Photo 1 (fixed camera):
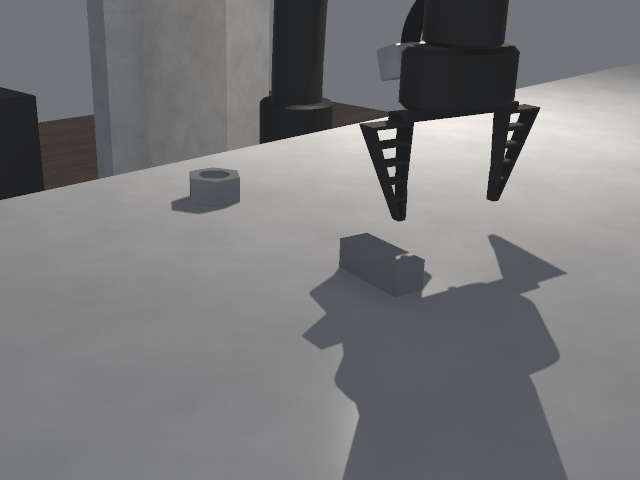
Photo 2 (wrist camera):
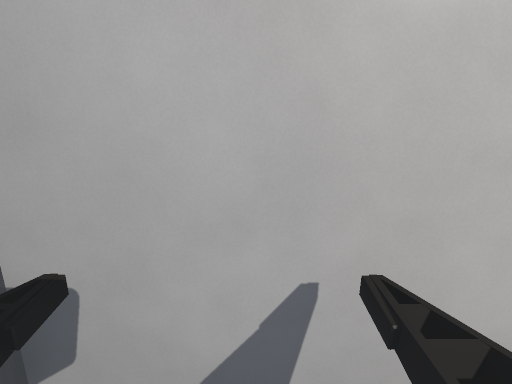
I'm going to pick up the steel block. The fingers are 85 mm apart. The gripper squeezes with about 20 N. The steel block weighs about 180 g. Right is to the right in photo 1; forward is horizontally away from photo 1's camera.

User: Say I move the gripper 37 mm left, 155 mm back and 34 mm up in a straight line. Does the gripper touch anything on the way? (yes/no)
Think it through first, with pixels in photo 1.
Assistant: Path of the gripper's tip: [447, 209] to [427, 235]
Height above the table: 21 mm to 55 mm
Nothing is in the way.
Answer: no
